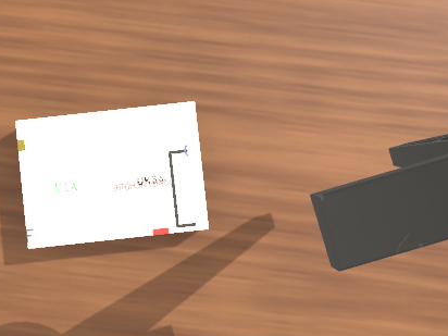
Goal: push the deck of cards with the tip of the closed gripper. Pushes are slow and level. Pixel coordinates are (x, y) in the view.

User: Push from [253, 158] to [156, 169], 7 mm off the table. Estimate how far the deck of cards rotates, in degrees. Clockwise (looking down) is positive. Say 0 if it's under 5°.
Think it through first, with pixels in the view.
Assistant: In the view, it goes mostly left.
The center of mass is at [114, 174].
The push's line passes through the center of mass.
Pushing left, through the center of mass, slides it with almost no turn.
Answer: 0
